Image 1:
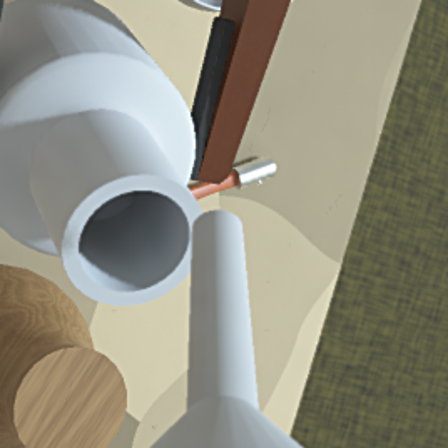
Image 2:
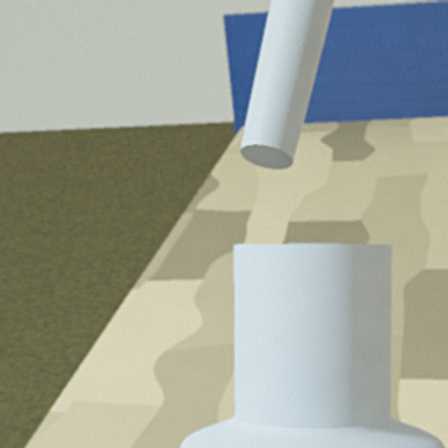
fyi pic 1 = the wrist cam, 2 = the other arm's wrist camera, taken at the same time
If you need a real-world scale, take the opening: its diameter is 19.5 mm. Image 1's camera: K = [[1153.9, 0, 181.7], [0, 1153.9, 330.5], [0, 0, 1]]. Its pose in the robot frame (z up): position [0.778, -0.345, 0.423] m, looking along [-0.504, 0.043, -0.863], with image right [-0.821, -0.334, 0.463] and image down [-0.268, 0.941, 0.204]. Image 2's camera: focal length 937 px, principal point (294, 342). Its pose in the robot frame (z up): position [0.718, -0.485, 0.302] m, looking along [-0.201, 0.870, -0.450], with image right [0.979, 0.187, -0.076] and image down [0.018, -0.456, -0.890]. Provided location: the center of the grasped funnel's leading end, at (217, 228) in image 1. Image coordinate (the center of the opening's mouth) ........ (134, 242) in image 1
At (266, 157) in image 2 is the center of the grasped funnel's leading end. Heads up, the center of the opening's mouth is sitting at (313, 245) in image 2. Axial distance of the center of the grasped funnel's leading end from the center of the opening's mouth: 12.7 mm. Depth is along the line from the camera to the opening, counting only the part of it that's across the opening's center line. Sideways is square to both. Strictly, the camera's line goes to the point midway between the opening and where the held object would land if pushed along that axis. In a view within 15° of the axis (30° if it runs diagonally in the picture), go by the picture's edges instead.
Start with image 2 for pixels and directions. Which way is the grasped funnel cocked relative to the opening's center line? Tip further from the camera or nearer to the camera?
nearer
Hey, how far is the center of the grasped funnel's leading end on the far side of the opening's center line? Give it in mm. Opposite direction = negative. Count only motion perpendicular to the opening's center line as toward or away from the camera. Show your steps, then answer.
Image 2: tip at (266, 157), opening at (313, 245)
Image 1: tip at (217, 228), opening at (134, 242)
Let g be the gap along the axis, d the offset away from image 2's camera, and s the offset to the right in image 2
s ≈ -7.1 mm
In image 2 it looks 12.8 mm out along the axis: 1.0 g - 0.01 d = 12.8
In image 1 it looks 12.4 mm across the axis (right is positive): -0.67 d - 0.74 s = 12.4
Solving: g = 12.7 mm, d = -10.7 mm
So: -10.7
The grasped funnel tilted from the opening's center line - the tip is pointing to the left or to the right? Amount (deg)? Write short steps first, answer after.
Tip at (266, 157)
20 mm back along its center line: (294, 38)
If it were straight, that would be at (266, 17)
The difference has a component of 27.4 px to the right
At about 6.74 px/mm, that's 27.4 / 6.74 = 4.1 mm
Its tail end leans asin(4.1 / 20) = 12° that way, so its tip points to the left
So: left, 12°
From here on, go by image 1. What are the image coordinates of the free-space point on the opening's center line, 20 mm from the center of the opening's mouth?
(169, 304)
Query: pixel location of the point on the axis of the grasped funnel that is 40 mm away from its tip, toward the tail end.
(223, 432)
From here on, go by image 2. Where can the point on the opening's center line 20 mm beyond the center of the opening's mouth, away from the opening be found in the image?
(313, 117)
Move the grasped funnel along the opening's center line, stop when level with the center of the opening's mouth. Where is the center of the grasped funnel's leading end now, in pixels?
(266, 244)
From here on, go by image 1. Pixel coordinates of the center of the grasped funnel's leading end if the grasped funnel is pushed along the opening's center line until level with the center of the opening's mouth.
(192, 192)
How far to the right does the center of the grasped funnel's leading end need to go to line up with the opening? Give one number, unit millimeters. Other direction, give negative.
-12.6
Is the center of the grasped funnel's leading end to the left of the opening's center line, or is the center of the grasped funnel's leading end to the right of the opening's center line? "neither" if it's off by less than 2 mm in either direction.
right
